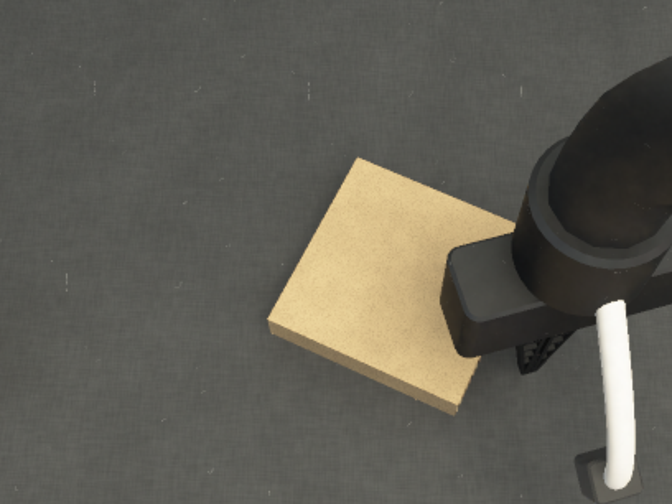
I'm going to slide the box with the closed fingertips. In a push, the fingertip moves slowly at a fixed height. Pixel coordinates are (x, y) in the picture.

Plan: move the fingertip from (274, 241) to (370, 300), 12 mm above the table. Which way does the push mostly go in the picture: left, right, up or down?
right

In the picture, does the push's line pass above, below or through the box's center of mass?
Below it

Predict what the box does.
It slides, and turns counterclockwise by about 15° (seen from above).
